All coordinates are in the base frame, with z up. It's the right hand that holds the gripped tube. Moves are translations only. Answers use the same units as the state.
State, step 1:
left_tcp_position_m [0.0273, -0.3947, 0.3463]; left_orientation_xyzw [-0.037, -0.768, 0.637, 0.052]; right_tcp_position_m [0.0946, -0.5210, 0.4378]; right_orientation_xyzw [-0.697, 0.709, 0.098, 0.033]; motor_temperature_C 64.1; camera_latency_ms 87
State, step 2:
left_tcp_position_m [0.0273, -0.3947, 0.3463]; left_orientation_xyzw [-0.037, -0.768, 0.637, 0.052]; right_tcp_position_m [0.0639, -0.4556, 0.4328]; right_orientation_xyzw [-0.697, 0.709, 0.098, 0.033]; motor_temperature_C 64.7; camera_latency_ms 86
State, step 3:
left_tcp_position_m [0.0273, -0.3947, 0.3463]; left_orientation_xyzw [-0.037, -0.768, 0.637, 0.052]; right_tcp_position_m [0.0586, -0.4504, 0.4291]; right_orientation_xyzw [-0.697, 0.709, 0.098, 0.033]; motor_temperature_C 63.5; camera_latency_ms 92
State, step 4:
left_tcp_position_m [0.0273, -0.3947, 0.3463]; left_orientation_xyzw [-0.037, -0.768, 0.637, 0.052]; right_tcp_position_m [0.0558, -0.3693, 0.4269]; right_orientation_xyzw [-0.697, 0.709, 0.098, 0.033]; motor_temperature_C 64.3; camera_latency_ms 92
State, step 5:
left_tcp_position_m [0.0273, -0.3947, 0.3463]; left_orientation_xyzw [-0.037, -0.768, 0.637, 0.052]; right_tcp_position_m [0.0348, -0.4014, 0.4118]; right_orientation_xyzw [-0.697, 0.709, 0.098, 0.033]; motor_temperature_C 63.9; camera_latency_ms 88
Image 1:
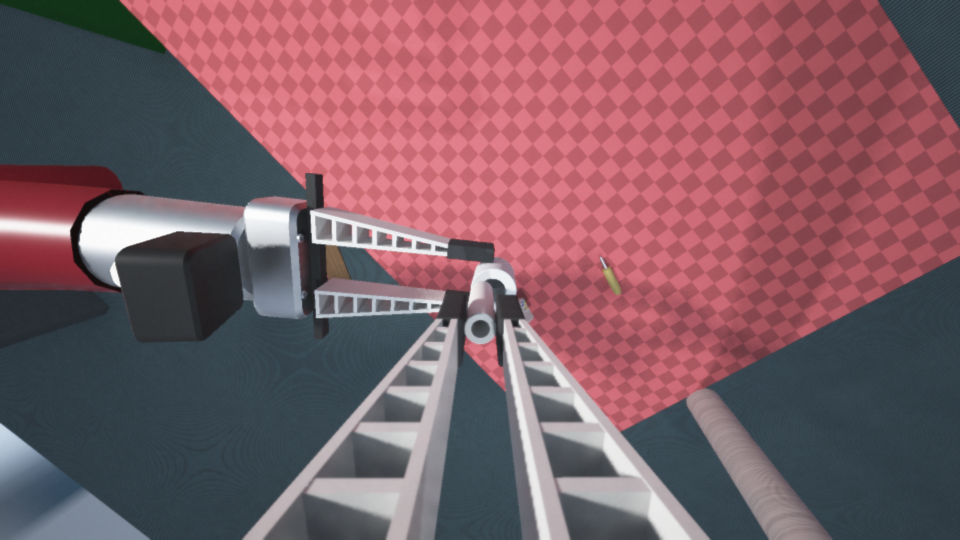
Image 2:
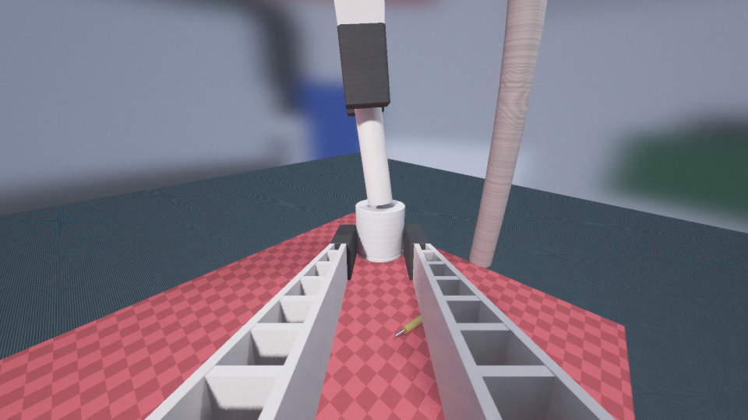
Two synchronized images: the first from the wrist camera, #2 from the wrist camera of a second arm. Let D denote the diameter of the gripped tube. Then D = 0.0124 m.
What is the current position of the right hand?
[0.0348, -0.4014, 0.4118]
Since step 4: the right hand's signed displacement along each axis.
[-0.0210, -0.0321, -0.0151]
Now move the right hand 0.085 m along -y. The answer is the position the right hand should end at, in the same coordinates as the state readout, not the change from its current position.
[0.0348, -0.4864, 0.4118]
